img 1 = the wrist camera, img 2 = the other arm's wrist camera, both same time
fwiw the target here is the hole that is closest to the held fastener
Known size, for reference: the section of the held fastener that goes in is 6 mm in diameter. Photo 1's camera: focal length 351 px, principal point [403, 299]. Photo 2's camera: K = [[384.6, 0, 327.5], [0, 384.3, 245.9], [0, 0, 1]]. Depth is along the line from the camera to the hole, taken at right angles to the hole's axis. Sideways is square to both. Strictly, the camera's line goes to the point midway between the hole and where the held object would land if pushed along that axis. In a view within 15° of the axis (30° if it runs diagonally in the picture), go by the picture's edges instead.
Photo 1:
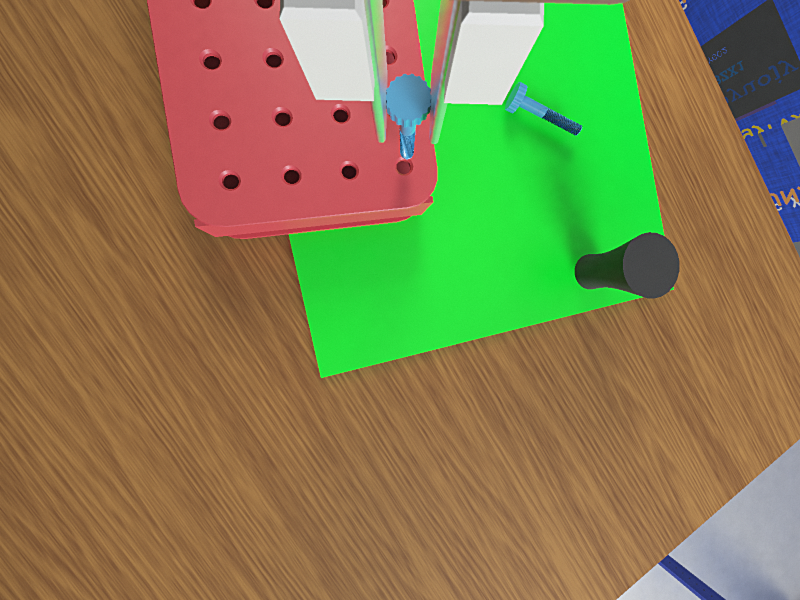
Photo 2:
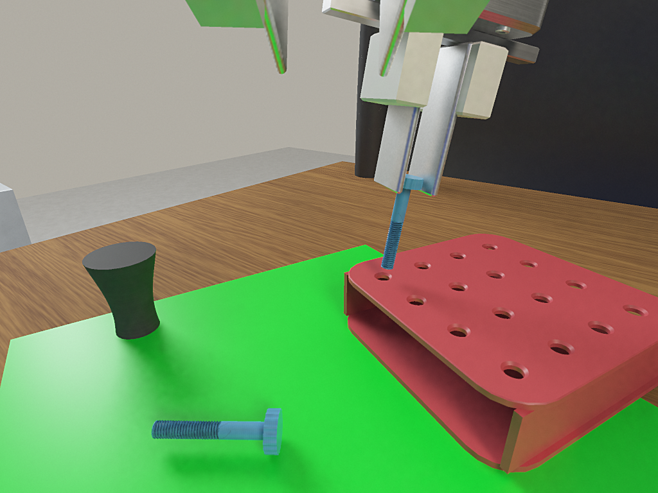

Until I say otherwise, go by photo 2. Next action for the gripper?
Tilt the held fastener's back end 8 deg left and 6 deg towards the camera, pivoting on its bottom. Move the held fastener 1.5 mm left and 3.0 mm away from the camera. Then slide it straight in.
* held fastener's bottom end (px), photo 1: [406, 152]
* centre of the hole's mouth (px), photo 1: [403, 166]
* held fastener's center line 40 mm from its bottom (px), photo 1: [408, 102]
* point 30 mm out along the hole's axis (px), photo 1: [418, 135]
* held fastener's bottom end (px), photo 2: [386, 267]
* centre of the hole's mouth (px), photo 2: [383, 276]
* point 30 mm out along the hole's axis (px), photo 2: [386, 217]
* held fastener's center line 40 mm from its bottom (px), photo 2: [405, 183]
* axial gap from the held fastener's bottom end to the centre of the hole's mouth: 6.5 mm
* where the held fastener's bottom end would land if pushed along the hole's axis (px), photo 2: [386, 279]
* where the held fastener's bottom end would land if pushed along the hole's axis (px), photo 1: [404, 158]
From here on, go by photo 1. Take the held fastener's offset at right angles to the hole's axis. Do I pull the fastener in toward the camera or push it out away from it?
Pull it in toward the camera, 3.1 mm.
